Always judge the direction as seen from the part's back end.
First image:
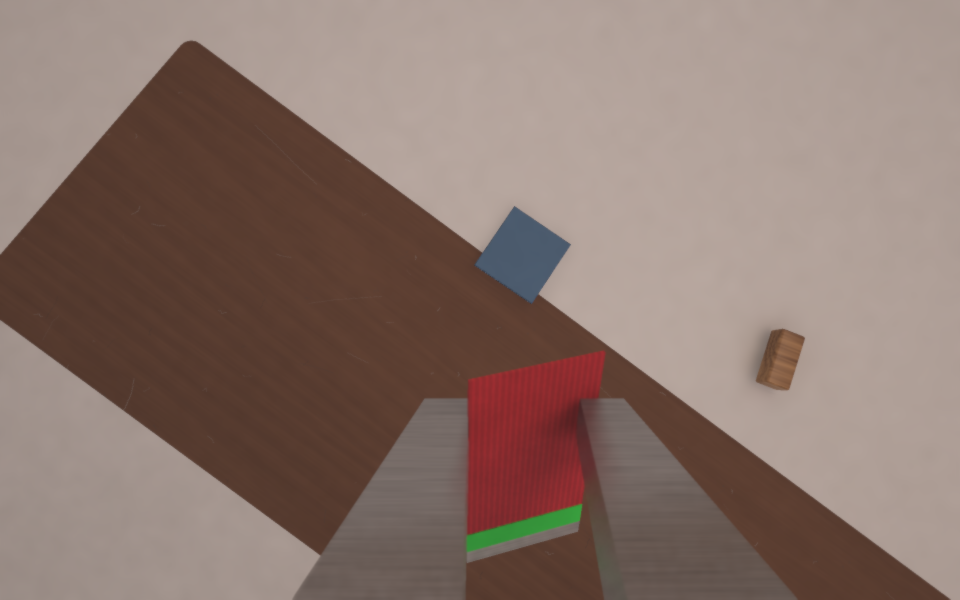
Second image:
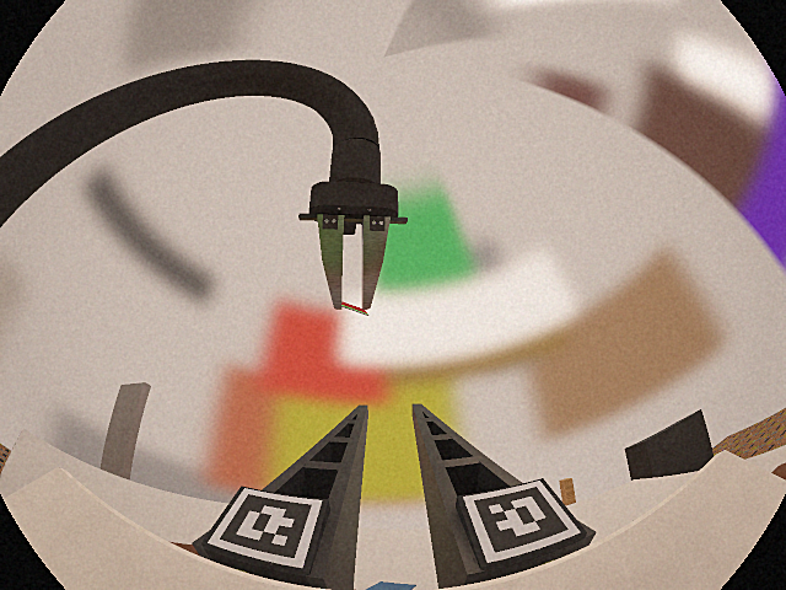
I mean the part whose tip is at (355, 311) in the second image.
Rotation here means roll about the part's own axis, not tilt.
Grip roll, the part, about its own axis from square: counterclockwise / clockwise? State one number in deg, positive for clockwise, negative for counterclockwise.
-19
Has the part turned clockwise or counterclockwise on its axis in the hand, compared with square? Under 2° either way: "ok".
counterclockwise
